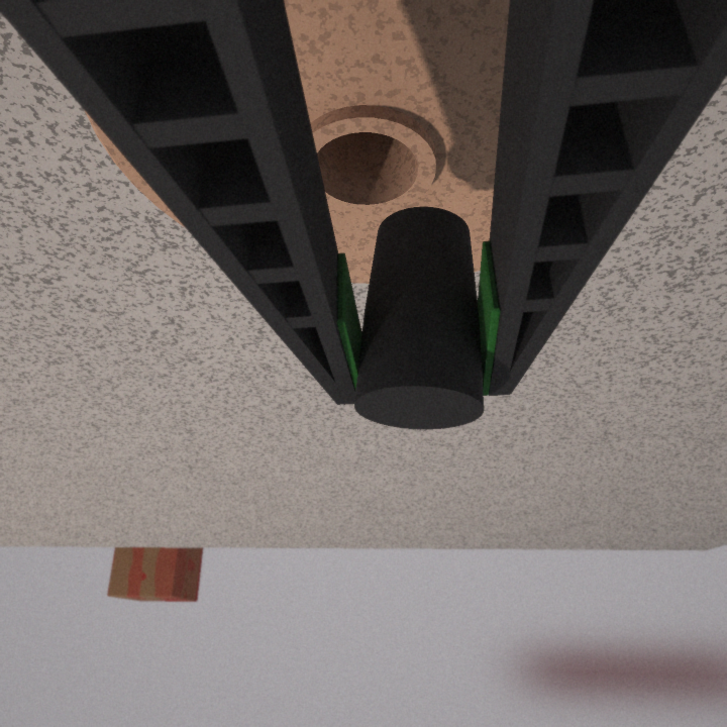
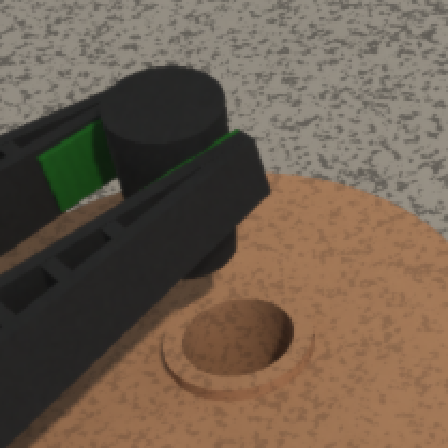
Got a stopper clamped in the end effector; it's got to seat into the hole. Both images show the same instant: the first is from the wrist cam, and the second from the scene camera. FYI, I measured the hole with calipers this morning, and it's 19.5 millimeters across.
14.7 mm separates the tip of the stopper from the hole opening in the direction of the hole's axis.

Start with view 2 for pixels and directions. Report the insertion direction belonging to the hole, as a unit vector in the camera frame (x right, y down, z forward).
[0.00, 0.74, 0.68]
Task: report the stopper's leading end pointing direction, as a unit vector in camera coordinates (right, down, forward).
[-0.04, 0.71, 0.70]
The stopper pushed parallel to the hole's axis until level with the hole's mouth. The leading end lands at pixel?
[204, 308]
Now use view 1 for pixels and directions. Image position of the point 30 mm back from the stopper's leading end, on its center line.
[418, 397]
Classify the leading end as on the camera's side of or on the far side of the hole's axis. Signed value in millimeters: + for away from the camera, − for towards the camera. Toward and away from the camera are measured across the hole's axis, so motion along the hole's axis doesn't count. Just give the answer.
0
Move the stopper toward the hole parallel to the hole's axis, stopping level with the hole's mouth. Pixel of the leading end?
[421, 168]
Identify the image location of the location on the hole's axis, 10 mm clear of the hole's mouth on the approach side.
[364, 215]
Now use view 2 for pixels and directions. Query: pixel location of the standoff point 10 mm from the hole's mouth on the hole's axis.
[229, 295]
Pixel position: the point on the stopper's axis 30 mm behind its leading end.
[164, 113]
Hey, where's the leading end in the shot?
[190, 246]
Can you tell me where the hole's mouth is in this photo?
[238, 336]
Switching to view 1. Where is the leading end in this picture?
[423, 235]
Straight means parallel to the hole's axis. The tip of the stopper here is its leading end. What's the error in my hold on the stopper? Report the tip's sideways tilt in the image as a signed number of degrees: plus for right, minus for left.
3°
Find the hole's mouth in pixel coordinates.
[365, 171]
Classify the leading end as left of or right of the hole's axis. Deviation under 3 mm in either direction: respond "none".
Right
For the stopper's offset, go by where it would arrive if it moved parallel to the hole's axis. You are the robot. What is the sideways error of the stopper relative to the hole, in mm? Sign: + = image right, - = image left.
+10 mm
